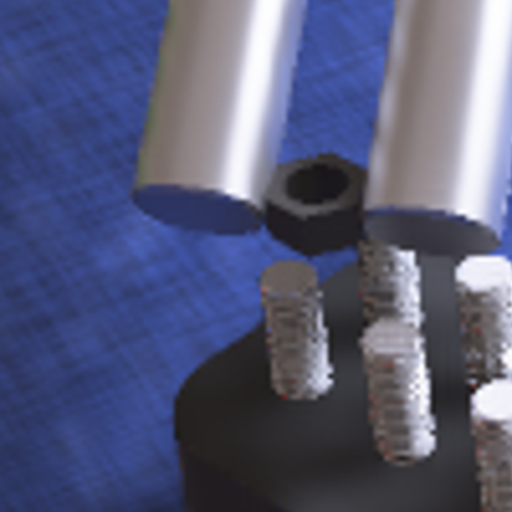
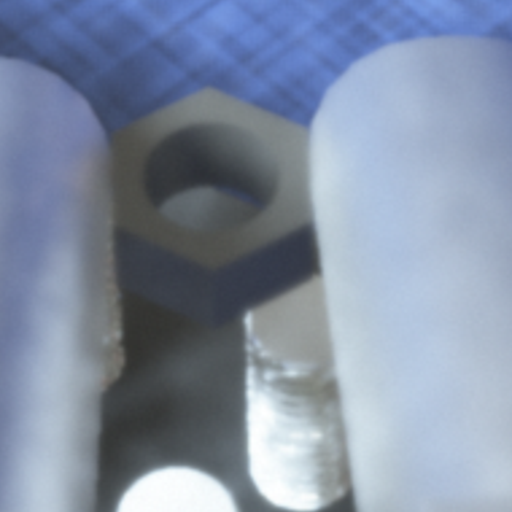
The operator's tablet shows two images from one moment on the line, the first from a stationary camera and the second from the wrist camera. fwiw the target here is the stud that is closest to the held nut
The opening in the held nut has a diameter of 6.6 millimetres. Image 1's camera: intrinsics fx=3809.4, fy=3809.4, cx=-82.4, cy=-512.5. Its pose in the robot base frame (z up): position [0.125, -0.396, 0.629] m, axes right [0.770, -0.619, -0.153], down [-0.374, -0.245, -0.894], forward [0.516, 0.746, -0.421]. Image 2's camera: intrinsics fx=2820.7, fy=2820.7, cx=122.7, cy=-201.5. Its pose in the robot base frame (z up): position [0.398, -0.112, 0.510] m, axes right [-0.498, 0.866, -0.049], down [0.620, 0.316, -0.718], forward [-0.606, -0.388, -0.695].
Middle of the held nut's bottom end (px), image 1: (322, 226)
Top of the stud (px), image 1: (287, 276)
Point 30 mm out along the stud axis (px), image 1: (253, 28)
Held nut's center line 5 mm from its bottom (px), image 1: (316, 185)
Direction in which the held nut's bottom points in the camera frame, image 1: [0.17, 0.90, 0.41]
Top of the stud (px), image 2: (303, 318)
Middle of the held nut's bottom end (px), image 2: (212, 239)
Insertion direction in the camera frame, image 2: [0.05, 0.72, 0.69]
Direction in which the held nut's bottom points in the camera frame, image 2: [0.03, 0.71, 0.70]
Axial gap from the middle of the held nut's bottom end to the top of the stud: 6.8 mm
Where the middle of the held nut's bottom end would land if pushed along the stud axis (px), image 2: (215, 320)
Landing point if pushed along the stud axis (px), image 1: (330, 281)

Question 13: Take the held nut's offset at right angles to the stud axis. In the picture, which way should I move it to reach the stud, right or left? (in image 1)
left

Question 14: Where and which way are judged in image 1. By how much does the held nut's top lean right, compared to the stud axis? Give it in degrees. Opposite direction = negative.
-1

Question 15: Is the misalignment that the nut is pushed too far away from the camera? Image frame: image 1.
No
